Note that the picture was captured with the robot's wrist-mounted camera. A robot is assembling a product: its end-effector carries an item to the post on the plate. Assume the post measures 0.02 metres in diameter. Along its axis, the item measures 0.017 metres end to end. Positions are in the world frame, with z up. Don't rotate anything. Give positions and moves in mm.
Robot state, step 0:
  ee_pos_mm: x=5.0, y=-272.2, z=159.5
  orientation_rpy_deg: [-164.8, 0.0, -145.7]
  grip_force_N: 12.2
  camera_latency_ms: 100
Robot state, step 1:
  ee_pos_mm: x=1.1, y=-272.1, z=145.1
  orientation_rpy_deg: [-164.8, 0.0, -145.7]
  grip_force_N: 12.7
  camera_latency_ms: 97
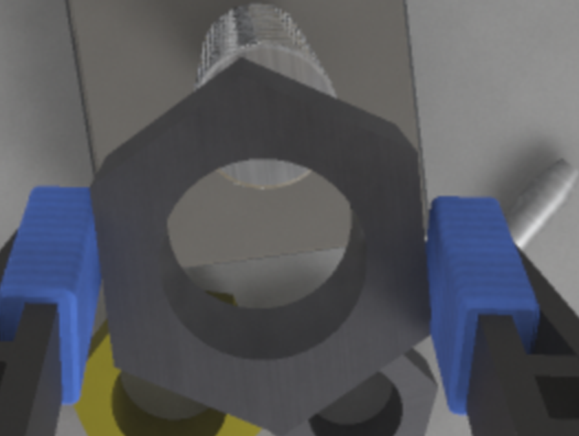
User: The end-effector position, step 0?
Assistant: x=5.0, y=-272.2, z=159.5
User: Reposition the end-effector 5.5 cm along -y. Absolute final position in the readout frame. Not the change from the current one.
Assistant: x=1.1, y=-327.1, z=145.1
